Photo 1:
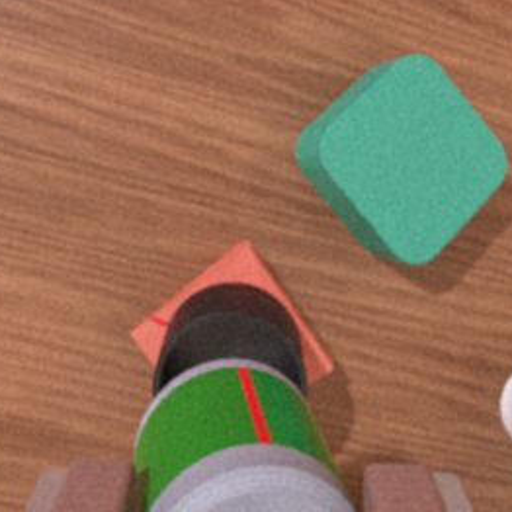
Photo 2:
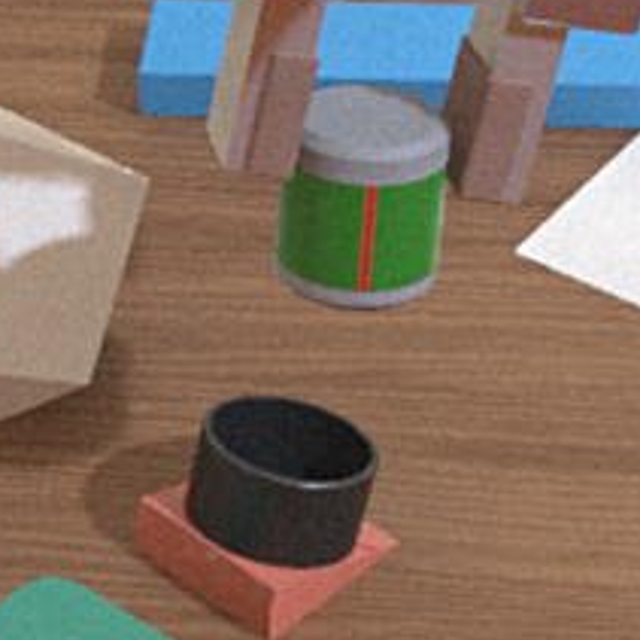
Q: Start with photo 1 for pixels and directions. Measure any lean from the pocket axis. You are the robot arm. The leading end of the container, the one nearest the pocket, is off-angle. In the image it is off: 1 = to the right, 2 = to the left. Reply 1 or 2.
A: 2

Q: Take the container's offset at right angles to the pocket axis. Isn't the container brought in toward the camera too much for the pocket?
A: Yes

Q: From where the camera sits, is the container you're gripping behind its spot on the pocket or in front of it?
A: In front

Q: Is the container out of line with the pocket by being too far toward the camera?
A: Yes
